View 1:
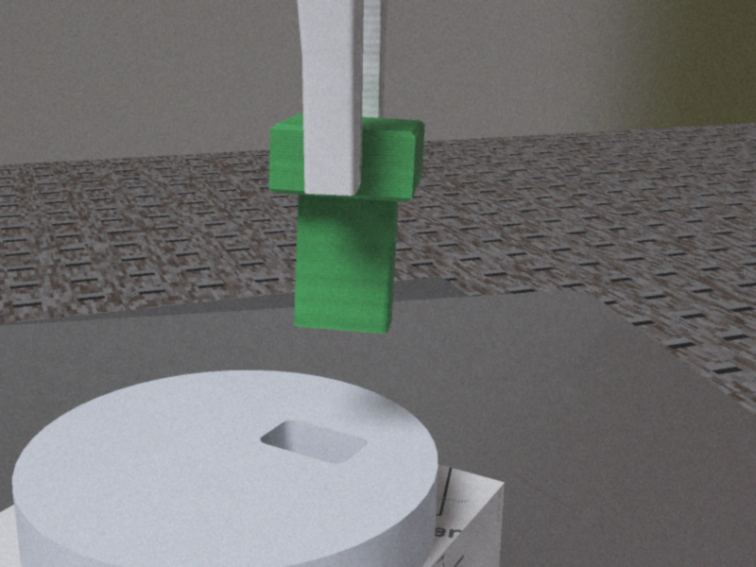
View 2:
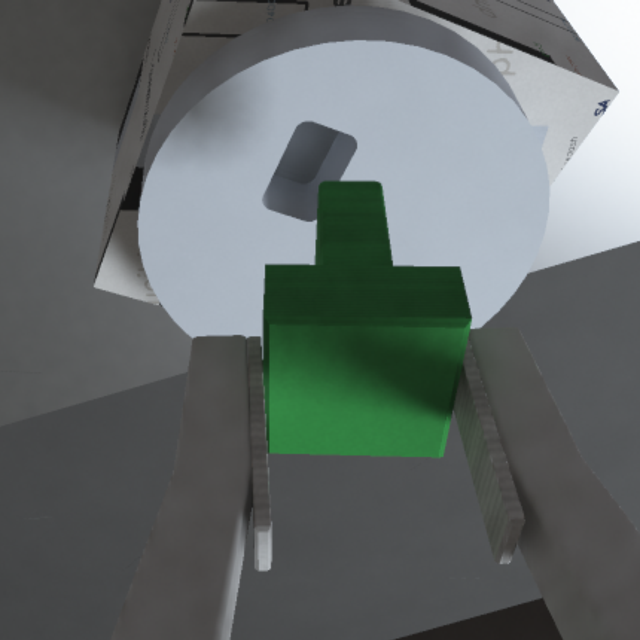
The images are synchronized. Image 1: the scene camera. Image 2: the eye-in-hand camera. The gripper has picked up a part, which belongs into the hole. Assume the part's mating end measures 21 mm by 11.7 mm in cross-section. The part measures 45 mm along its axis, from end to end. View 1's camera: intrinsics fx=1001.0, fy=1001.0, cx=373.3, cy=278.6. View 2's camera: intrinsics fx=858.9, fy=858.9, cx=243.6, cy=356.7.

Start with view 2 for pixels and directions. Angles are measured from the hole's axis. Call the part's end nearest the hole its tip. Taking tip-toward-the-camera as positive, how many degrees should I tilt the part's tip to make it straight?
2 degrees
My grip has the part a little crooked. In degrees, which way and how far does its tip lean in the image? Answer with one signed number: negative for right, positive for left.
-4°
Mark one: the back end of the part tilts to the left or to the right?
left
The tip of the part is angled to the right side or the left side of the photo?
It is angled to the right side.
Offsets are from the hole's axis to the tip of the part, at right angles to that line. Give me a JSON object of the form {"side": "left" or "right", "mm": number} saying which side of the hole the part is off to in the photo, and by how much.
{"side": "right", "mm": 6}
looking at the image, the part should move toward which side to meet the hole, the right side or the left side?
the left side
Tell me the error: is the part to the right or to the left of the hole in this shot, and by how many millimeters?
To the right, 6 millimeters
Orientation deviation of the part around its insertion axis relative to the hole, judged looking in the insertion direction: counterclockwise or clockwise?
counterclockwise
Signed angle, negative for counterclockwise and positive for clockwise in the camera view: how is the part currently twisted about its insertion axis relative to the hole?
-23°
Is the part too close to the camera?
Yes.
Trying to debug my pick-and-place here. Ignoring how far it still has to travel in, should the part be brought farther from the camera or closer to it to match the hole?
Farther
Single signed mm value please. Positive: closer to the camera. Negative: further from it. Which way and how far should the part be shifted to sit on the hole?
-7
